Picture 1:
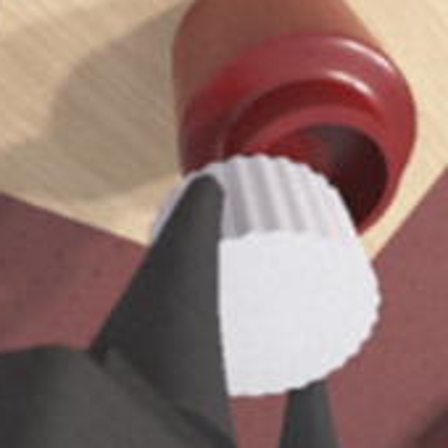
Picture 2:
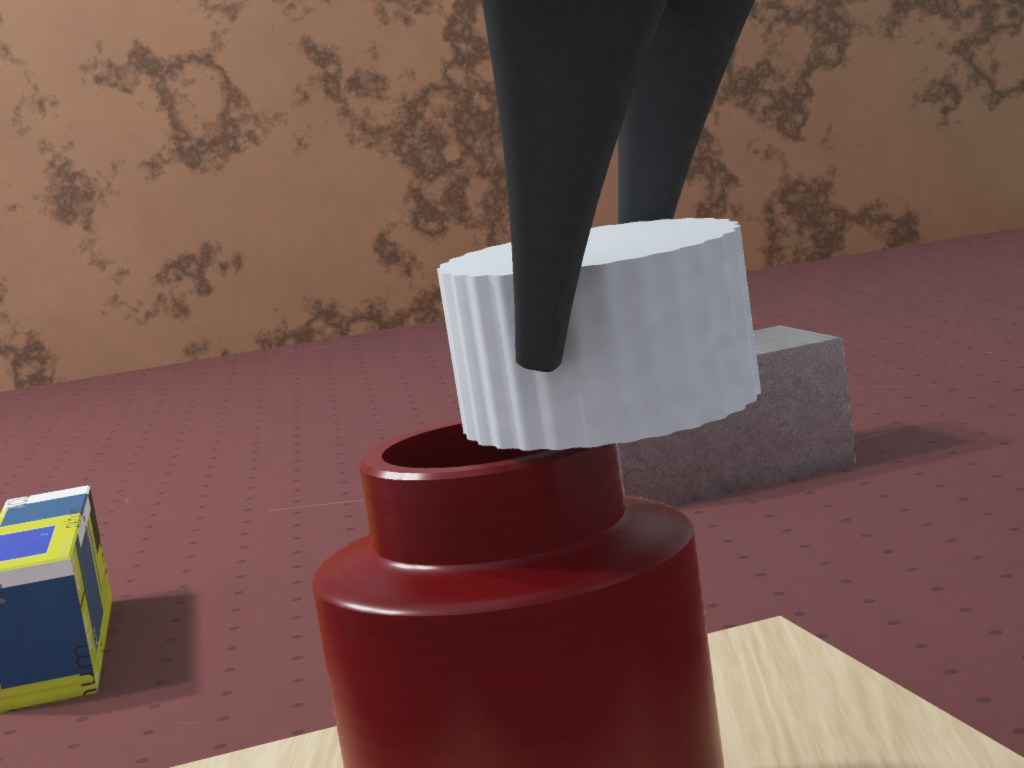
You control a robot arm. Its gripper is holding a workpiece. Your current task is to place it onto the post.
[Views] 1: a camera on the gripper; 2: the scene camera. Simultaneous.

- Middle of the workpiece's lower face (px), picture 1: [248, 242]
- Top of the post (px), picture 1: [318, 187]
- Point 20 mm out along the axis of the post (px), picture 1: [339, 240]
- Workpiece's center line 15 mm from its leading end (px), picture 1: [258, 284]
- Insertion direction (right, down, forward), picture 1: [-0.25, -0.57, 0.78]
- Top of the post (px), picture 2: [485, 440]
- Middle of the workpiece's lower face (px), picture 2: [611, 408]
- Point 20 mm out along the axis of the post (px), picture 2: [467, 321]
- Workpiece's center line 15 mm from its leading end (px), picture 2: [598, 319]
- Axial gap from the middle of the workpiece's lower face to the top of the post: 0.27 cm
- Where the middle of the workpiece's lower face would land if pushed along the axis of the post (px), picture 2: [613, 424]
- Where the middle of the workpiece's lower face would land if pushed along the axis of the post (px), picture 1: [247, 235]
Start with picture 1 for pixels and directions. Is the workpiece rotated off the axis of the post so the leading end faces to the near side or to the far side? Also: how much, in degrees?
1.2° to the far side
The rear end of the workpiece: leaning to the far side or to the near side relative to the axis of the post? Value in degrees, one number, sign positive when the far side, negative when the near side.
-1.2
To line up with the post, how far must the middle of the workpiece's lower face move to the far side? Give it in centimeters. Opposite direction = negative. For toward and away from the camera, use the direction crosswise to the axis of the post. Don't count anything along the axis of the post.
-0.79
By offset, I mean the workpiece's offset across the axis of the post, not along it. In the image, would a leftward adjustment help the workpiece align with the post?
No
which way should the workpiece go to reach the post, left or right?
right
